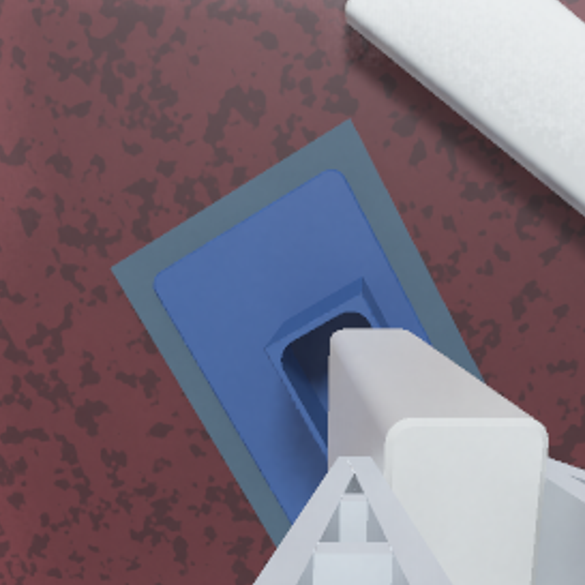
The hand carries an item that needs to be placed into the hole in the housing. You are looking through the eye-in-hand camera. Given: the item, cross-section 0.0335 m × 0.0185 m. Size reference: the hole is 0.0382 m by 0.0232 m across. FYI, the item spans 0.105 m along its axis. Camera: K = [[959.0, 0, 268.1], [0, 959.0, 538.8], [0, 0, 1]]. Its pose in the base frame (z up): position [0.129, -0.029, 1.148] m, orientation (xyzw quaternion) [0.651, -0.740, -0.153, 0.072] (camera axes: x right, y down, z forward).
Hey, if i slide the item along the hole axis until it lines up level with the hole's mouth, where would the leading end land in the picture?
[369, 391]

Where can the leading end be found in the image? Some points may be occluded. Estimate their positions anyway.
[370, 406]

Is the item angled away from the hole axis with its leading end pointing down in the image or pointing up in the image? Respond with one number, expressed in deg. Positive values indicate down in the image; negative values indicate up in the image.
+1

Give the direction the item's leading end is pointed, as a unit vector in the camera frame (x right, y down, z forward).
[0.00, -0.30, 0.95]

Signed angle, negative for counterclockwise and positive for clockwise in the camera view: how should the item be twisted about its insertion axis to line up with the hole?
-30°

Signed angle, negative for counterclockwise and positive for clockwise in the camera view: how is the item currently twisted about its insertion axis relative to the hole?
30°

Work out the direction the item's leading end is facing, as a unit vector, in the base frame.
[0.00, 0.10, -1.00]

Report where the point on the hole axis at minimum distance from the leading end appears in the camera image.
[353, 413]

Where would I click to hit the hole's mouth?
[354, 398]

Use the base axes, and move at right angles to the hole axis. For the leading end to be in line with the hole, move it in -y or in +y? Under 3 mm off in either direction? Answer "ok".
+y

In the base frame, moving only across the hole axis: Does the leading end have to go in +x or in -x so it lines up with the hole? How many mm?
-x, 1.2 mm

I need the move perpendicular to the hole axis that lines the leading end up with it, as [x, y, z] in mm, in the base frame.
[-1.2, 3.8, 0.0]

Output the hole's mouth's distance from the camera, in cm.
23.4 cm

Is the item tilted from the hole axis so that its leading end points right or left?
Left

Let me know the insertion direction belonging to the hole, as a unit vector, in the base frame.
[0.00, 0.00, -1.00]

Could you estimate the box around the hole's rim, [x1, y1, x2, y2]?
[273, 302, 434, 487]

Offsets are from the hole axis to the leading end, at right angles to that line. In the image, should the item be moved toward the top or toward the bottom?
Bottom

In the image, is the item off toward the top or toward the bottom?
Top

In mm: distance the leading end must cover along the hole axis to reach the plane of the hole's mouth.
Hard to tell when looking along the axis: roughly 4 to 28 mm. A look from the side would help.
